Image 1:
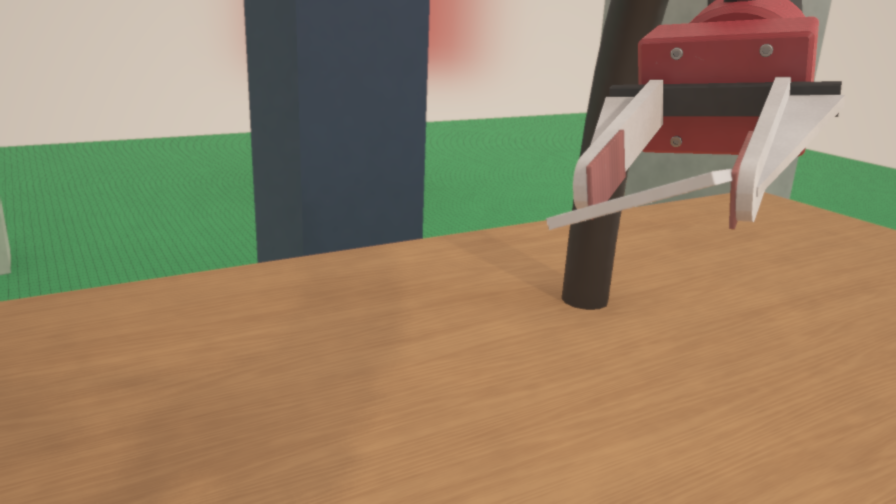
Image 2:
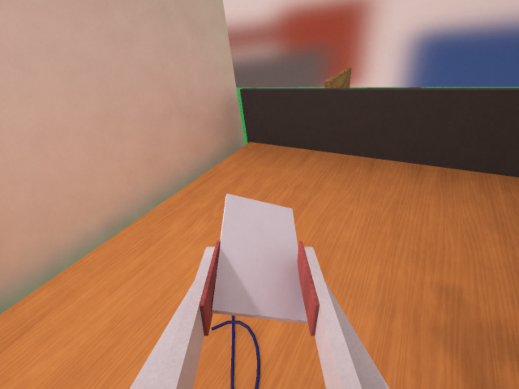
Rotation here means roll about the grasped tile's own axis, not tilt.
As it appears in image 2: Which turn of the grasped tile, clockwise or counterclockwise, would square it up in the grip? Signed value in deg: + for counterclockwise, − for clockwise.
19
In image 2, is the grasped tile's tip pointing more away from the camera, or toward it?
away
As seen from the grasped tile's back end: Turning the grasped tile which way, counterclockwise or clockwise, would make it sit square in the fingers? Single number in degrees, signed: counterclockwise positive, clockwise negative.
19
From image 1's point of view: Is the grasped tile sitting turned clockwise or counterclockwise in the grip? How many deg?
counterclockwise, 19°
